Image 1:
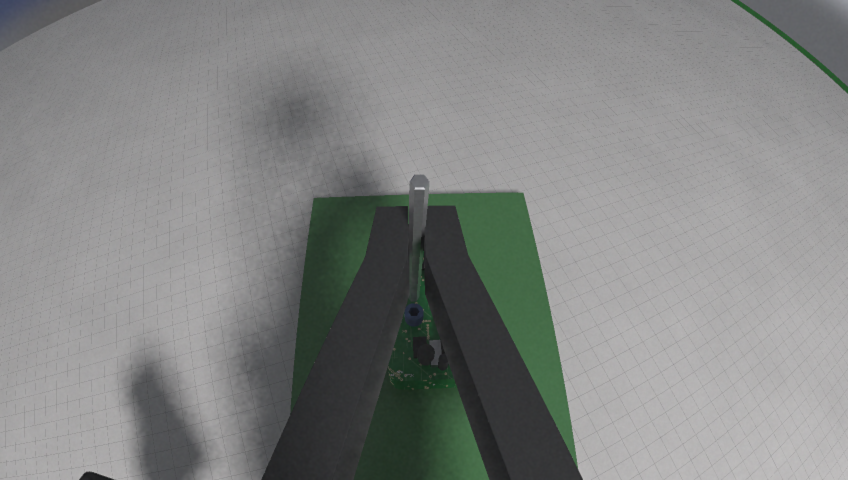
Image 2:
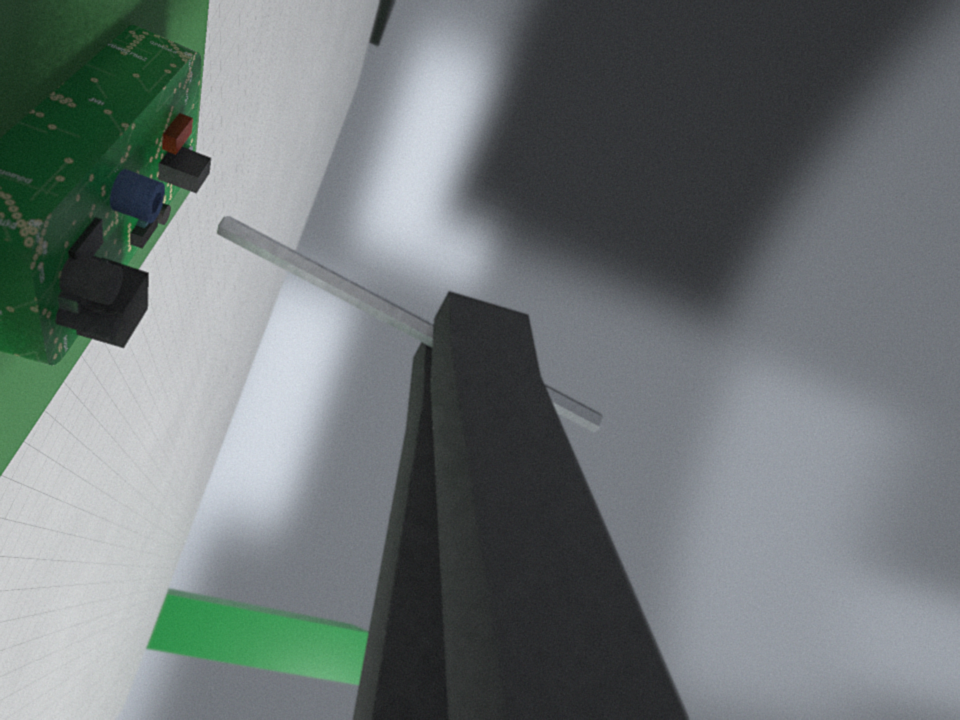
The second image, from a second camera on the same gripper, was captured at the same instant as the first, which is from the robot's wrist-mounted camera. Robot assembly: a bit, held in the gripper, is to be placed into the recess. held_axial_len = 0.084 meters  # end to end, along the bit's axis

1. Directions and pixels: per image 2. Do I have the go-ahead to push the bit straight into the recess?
No. Tilt the bit's tail end 9° toward the top of the picture and 8° away from the viewer, pivoting on its tip. Then slide it straight in.
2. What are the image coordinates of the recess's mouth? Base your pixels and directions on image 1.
(413, 311)
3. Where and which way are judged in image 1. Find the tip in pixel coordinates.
(413, 297)
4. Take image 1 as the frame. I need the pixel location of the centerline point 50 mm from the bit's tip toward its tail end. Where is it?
(416, 245)
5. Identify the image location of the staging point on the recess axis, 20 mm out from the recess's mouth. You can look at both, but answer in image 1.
(413, 287)
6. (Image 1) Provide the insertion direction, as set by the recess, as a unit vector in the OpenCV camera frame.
[-0.01, 0.59, 0.81]
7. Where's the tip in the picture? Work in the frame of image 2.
(222, 224)
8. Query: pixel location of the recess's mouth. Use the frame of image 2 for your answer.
(156, 202)
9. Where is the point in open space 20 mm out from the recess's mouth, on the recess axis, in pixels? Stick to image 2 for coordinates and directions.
(266, 242)
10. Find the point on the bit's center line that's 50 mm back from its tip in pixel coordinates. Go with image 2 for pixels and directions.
(454, 347)
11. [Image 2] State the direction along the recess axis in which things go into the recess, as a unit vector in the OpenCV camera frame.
[-0.91, -0.31, -0.27]
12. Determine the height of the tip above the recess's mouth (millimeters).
11.6 mm
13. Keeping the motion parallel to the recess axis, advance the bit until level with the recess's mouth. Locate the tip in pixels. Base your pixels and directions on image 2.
(157, 201)
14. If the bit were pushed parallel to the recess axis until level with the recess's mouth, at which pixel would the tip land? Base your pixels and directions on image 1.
(413, 310)
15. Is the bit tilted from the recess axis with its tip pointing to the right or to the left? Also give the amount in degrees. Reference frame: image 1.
Left, 1°
